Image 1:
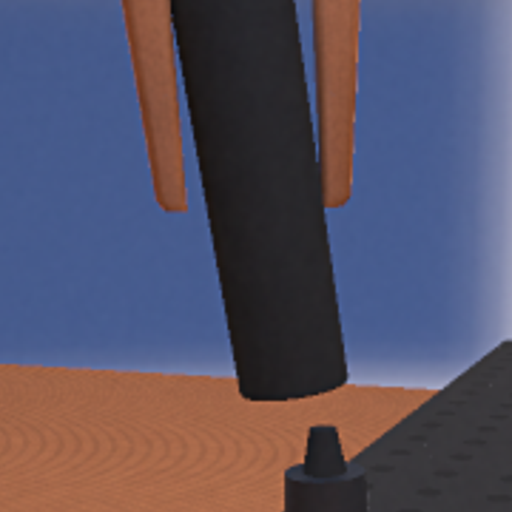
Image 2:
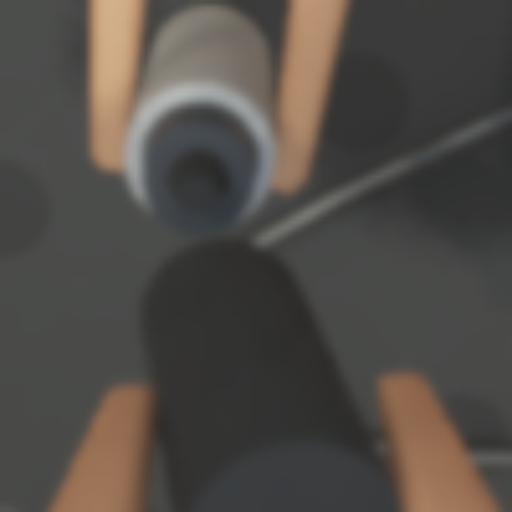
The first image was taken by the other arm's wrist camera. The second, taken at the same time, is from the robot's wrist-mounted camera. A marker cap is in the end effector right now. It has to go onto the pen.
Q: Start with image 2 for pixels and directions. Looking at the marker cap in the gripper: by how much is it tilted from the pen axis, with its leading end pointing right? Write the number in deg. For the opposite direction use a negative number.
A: -6.0
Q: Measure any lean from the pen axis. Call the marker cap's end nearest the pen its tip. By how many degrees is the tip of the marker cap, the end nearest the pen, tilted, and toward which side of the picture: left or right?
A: 6.0° to the left
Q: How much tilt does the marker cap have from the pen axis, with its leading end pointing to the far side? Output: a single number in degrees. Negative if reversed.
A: 0.6
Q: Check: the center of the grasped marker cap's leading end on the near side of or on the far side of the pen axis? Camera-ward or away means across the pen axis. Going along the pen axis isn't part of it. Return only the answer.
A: Far side
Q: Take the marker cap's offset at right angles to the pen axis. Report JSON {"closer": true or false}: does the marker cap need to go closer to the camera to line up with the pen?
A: {"closer": true}
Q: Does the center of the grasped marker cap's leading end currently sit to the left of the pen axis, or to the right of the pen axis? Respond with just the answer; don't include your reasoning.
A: Right
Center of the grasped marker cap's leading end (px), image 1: (294, 387)
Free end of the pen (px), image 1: (322, 428)
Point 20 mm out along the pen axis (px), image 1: (315, 276)
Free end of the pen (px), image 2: (196, 194)
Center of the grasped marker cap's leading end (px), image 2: (223, 317)
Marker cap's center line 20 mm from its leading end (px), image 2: (245, 386)
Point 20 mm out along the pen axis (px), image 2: (190, 250)
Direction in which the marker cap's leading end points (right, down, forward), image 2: [-0.18, -0.29, 0.94]
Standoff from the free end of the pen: 3 mm
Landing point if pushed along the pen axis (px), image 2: (223, 306)
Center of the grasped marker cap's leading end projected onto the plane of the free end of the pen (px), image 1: (295, 411)
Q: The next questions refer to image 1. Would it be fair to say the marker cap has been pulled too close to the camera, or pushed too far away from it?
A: pushed
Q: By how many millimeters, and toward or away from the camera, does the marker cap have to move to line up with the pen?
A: 11 mm toward the camera.
